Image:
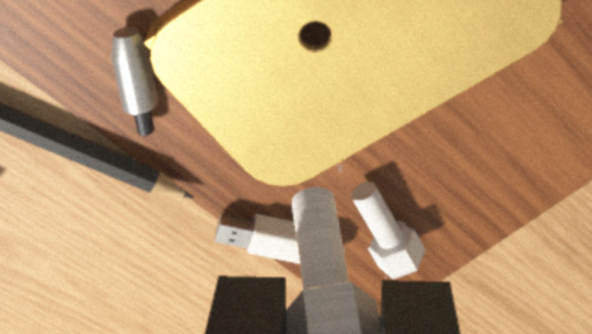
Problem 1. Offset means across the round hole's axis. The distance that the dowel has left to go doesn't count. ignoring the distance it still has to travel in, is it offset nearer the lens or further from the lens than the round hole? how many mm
further from the lens, 2 mm

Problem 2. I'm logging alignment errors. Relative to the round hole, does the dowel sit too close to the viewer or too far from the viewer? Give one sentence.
It sits too far from the viewer.

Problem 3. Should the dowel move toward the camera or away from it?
toward

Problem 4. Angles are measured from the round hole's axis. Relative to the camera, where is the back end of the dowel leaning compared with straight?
Away from the camera

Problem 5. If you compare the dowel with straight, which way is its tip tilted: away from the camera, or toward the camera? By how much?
Toward the camera, 14 degrees

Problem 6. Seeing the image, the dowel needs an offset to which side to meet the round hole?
The right

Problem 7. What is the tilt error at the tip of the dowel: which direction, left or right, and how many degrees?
Left, 5°

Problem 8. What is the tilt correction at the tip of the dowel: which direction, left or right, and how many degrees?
Right, 5°
